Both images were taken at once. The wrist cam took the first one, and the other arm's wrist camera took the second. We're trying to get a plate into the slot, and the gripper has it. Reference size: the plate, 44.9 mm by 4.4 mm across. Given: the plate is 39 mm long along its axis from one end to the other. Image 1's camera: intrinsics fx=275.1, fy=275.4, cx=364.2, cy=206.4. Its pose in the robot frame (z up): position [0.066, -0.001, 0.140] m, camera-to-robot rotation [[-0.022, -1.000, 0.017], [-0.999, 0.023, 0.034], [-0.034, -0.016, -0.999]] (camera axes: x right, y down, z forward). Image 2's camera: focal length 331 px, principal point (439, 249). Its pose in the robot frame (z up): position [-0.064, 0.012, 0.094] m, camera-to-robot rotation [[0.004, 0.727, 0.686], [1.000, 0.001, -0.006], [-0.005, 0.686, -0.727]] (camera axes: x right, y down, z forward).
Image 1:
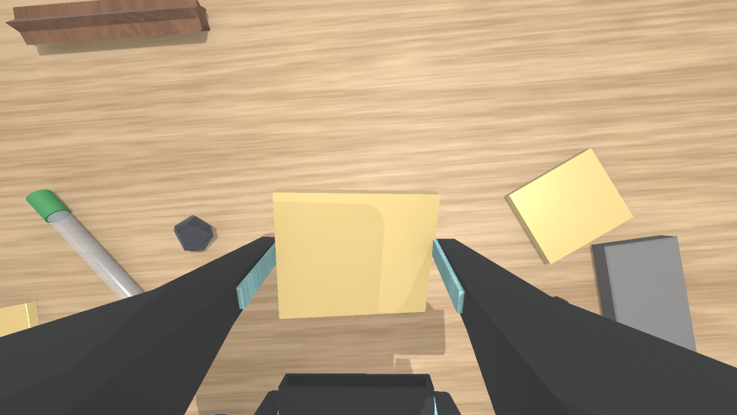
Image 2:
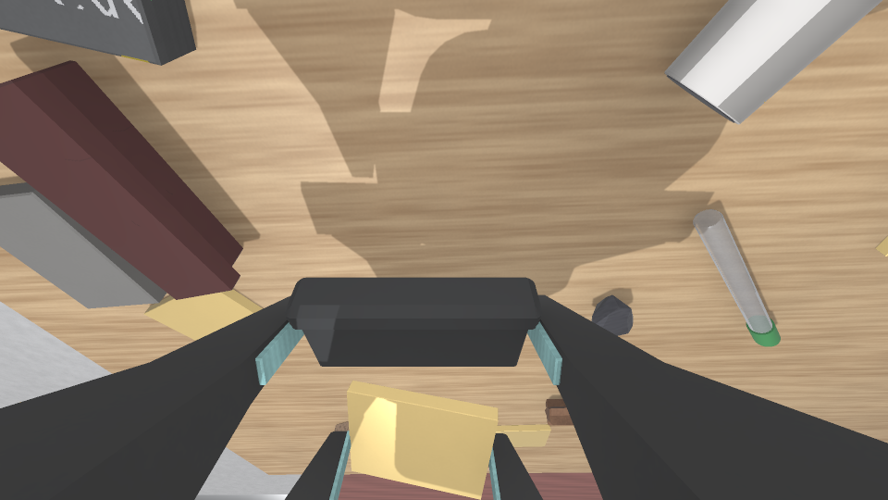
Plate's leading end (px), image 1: (354, 311)
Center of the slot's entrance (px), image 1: (356, 380)
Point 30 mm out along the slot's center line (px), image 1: (354, 286)
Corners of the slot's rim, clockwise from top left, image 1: (288, 375), (425, 376), (428, 386), (283, 385)
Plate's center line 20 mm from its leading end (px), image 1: (356, 253)
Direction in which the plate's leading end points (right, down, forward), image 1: [-0.05, 0.95, 0.30]
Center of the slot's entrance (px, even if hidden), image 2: (419, 351)
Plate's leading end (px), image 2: (422, 399)
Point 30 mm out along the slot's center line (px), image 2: (423, 400)
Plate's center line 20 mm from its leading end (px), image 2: (418, 443)
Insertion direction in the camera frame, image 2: [0.00, -0.73, -0.69]
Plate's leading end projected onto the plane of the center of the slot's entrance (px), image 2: (418, 360)
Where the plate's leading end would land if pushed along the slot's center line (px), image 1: (355, 385)
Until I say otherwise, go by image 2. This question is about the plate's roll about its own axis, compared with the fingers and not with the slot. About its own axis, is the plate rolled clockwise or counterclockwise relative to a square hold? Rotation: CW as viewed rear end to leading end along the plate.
Counterclockwise
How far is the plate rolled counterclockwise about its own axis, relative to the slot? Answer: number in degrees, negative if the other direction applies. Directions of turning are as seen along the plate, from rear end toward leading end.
+10
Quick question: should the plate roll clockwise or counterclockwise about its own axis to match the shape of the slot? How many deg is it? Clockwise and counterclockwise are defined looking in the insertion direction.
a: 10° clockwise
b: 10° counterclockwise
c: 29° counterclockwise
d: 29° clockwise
a
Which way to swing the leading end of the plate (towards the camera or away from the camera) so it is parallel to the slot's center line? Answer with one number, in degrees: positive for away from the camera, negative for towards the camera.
-18
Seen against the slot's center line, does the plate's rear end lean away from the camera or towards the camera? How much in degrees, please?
18° towards
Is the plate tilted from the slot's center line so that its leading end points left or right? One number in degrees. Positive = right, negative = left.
+6
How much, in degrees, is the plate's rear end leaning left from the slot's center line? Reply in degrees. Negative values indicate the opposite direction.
+6
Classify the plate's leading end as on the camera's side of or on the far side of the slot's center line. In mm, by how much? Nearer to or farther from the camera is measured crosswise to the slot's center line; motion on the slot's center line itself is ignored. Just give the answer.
2.3 mm to the camera's side
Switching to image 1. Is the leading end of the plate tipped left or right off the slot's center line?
Left
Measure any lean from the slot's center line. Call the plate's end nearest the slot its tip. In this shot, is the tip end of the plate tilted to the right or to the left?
It's tilted to the left.
